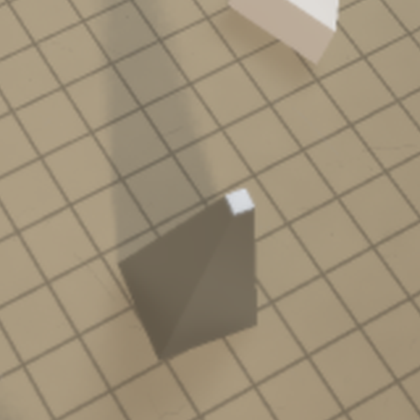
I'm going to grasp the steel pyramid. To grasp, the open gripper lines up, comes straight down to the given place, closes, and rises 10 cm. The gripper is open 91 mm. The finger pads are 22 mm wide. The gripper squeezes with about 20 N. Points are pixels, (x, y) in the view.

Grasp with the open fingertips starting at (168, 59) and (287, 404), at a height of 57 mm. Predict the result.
It's held firmly, and lifts cleanly.
